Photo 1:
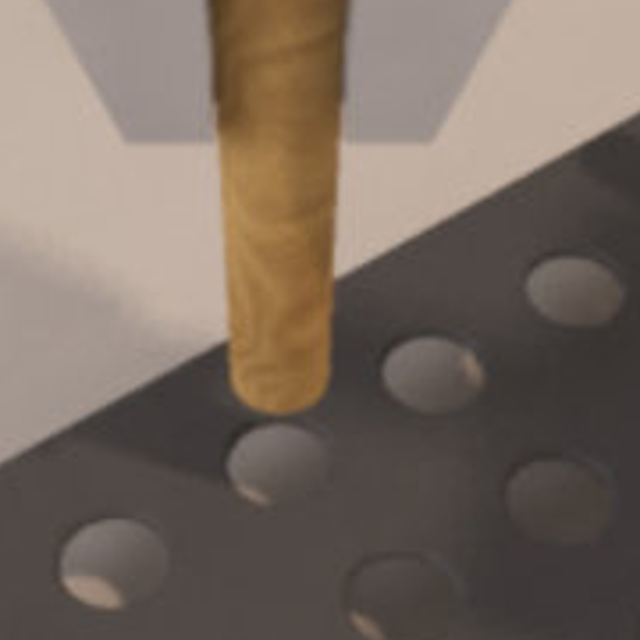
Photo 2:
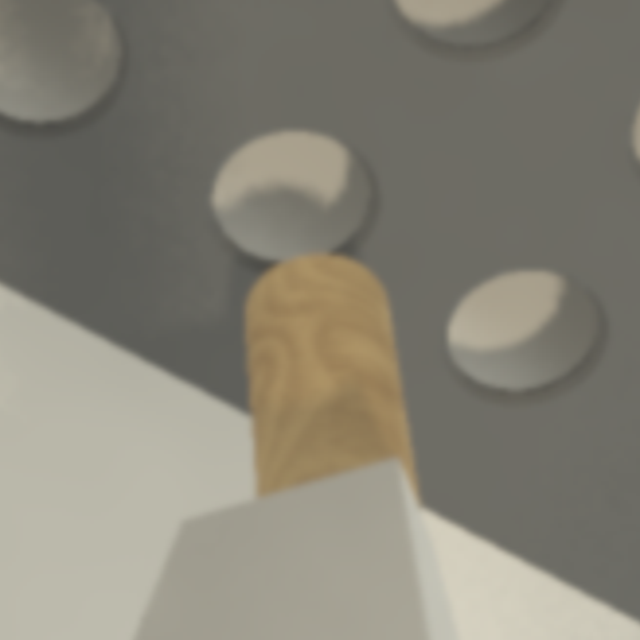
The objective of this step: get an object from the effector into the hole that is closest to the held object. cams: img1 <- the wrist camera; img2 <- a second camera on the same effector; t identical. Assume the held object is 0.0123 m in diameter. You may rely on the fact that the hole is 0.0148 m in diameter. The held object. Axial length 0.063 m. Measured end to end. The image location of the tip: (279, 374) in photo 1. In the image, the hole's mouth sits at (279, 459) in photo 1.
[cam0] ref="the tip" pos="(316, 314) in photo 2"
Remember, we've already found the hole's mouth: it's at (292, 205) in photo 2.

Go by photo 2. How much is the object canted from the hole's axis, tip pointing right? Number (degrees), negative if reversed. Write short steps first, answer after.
Tip at (316, 314)
20 mm back along its center line: (332, 457)
If it were straight, that would be at (333, 457)
The difference has a component of 0.8 px left
At about 12.77 px/mm, that's 0.8 / 12.77 = 0.1 mm
Its back end leans asin(0.1 / 20) = 0° that way
So: 0
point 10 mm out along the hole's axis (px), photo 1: (279, 412)
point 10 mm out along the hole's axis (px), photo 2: (298, 263)
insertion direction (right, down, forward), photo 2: [-0.03, -0.58, 0.81]
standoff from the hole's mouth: 18.6 mm
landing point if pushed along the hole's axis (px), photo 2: (303, 201)
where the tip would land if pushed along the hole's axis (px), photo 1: (279, 465)
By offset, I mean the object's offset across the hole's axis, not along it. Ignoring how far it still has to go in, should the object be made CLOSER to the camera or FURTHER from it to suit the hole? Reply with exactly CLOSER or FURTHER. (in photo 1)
FURTHER
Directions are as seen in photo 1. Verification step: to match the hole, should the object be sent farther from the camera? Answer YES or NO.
YES
